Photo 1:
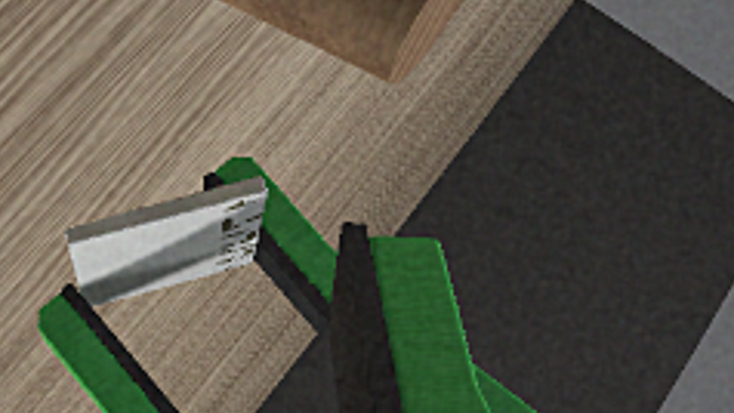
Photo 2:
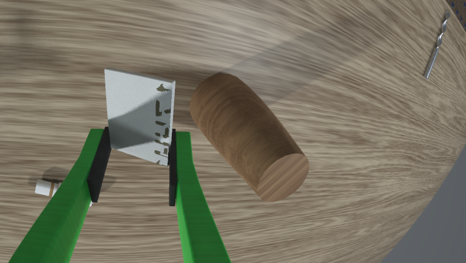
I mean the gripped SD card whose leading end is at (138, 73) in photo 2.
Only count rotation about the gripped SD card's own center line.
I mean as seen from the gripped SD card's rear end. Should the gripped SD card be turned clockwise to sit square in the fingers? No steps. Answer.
yes

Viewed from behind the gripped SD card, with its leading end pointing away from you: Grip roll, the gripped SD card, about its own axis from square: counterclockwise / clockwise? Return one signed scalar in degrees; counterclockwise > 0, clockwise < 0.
+23.6

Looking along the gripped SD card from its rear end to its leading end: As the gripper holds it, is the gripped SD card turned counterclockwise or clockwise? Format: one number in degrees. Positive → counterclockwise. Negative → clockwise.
+23.6

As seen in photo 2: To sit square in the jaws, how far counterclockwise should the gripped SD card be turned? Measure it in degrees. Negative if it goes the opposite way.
+23.6
